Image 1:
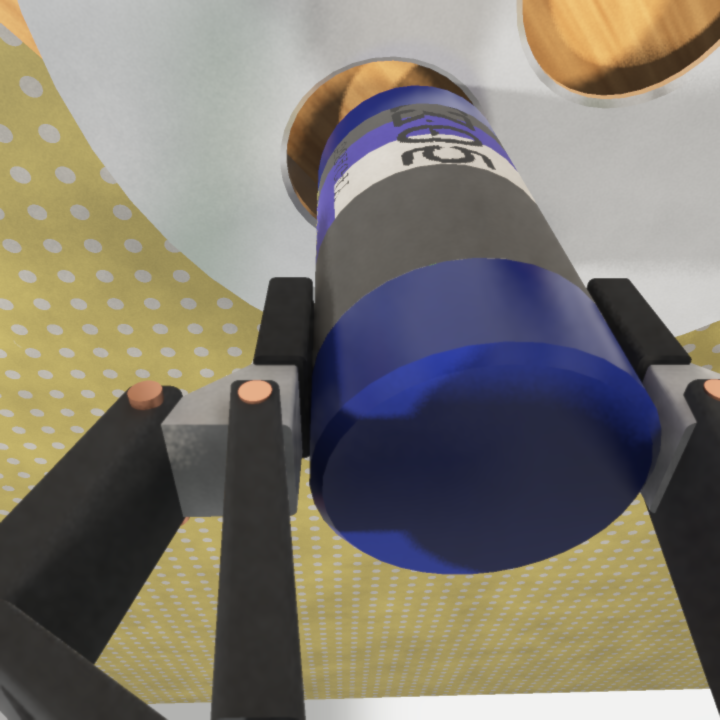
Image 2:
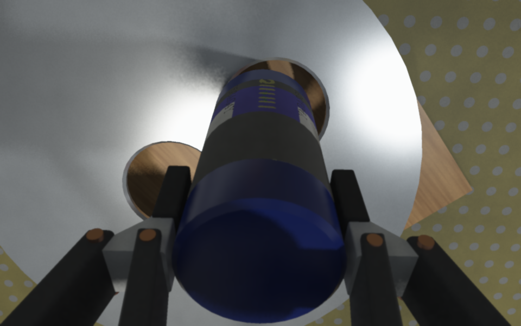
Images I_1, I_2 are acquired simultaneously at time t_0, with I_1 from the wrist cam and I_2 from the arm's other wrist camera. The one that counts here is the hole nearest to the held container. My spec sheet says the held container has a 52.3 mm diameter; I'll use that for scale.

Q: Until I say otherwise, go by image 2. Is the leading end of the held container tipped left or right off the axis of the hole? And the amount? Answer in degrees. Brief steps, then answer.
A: Leading end at (263, 115)
50 mm back along its center line: (261, 164)
If it were straight, that would be at (263, 148)
The difference has a component of 2.7 px left
At about 2.35 px/mm, that's 2.7 / 2.35 = 1.1 mm
Its rear end leans asin(1.1 / 50) = 1° that way, so its leading end points right
Final answer: 1 degree right
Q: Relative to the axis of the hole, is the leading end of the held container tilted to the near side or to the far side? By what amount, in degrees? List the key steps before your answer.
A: Leading end at (263, 115)
50 mm back along its center line: (261, 164)
If it were straight, that would be at (263, 148)
The difference has a component of 16.1 px to the far side
At about 2.17 px/mm, that's 16.1 / 2.17 = 7.4 mm
Its rear end leans asin(7.4 / 50) = 9° that way, so its leading end points to the near side
Final answer: 9 degrees to the near side
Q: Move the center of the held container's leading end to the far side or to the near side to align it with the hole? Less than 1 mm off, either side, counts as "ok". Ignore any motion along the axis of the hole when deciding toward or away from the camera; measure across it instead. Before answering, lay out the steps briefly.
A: Image 2: leading end at (263, 115), hole at (274, 113)
Image 1: leading end at (409, 179), hole at (386, 165)
Let g be the gap along the axis, d the offset away from image 2's camera, and s the offset to the right in image 2
s ≈ -6.3 mm
In image 2 it looks 0.0 mm out along the axis: 0.28 g + 0.96 d + 0.05 s = 0.0
In image 1 it looks 4.5 mm out along the axis: 0.52 g - 0.85 d - 0.04 s = 4.5
Solving: g = 5.9 mm, d = -1.4 mm
Final answer: Far side
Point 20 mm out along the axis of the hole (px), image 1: (390, 205)
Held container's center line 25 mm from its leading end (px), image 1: (419, 220)
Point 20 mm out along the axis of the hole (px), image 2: (275, 124)
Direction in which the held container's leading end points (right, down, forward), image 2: [0.02, -0.53, 0.85]
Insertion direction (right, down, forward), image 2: [0.00, -0.40, 0.92]
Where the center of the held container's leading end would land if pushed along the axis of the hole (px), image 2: (263, 112)
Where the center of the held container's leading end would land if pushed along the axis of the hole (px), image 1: (407, 168)
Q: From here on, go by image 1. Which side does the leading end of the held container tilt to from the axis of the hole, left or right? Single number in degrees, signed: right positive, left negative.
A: -2
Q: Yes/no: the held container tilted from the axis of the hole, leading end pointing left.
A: Yes
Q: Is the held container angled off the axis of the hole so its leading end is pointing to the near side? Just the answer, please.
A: No
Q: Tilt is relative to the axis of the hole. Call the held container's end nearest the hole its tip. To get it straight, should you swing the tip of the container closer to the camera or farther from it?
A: closer
